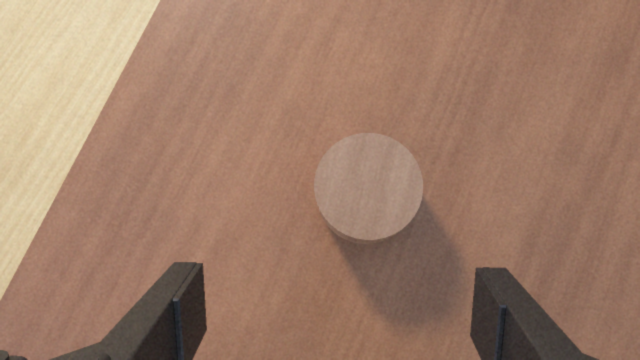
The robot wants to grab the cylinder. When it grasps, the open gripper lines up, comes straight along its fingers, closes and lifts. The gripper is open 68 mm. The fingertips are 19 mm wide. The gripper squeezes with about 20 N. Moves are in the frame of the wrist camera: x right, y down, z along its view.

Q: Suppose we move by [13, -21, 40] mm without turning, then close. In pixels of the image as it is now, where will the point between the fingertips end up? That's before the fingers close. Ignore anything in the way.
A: [372, 209]

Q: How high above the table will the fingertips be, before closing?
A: 28 mm

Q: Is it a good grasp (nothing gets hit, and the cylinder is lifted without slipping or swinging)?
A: No.

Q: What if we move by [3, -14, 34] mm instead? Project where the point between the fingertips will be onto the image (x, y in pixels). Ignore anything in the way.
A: [342, 232]

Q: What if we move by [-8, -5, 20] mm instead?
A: [308, 267]

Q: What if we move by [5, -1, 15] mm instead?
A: [353, 282]

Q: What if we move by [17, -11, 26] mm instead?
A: [389, 244]
